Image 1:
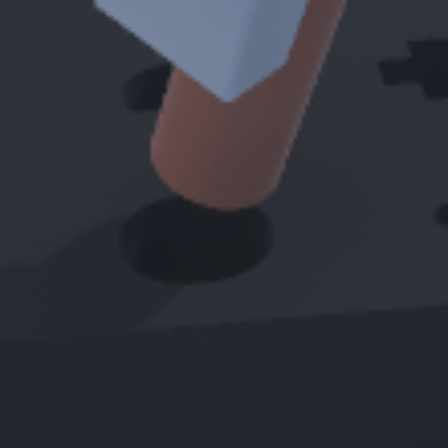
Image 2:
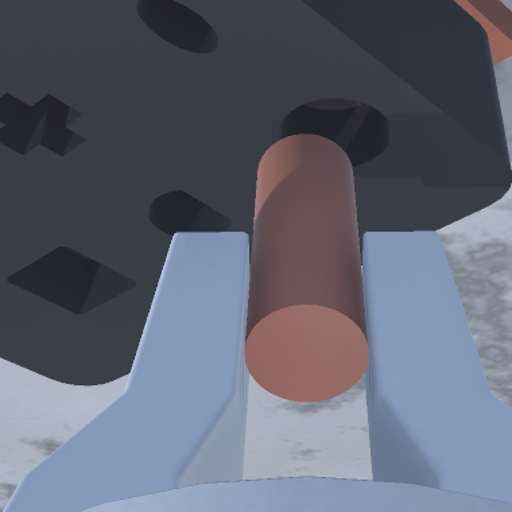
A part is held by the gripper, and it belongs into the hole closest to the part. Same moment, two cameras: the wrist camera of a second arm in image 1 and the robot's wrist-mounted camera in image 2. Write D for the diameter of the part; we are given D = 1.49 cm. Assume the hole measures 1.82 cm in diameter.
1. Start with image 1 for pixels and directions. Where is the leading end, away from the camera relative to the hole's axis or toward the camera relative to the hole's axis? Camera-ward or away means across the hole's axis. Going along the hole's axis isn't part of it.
away
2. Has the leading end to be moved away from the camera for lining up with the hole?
no
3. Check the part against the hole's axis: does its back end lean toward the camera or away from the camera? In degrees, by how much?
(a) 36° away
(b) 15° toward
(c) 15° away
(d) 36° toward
b
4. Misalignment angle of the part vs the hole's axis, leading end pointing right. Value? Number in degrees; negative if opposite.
-16
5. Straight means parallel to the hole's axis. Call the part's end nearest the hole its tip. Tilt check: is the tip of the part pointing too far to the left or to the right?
left
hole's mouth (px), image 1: (195,237)
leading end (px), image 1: (214,159)
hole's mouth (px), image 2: (334,134)
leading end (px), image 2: (305,175)
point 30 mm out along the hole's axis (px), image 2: (338,304)
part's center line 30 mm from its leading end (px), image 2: (306,301)
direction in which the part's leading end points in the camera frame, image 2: [0.01, -0.40, 0.92]
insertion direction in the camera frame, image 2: [0.02, -0.71, 0.71]
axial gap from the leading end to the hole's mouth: 7.8 mm
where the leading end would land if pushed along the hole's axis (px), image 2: (305,136)
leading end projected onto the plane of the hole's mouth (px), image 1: (218,216)
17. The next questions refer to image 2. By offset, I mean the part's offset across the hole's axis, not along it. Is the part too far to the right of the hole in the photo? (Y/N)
N
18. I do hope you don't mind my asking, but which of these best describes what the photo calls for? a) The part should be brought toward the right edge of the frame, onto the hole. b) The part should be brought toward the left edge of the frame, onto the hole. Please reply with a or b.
a
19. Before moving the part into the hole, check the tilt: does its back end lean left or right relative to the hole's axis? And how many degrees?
right, 1°
